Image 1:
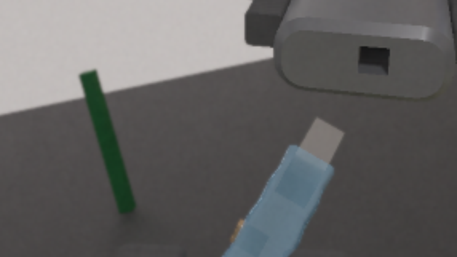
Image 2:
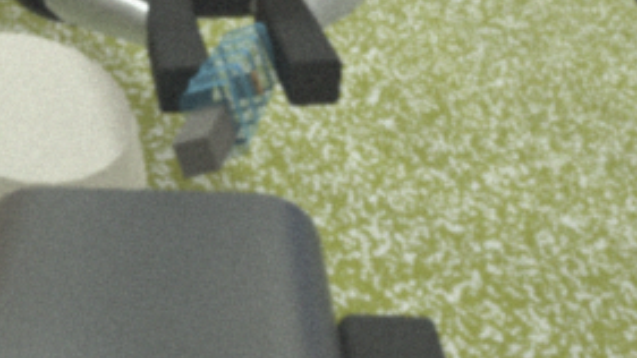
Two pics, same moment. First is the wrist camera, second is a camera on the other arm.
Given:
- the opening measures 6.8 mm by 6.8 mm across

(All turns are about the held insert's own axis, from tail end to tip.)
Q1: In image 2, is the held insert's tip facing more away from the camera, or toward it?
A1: Toward
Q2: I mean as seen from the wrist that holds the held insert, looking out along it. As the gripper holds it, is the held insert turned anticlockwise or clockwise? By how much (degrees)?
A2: Clockwise, 19°
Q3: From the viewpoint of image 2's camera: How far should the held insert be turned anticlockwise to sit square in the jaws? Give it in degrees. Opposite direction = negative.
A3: -19
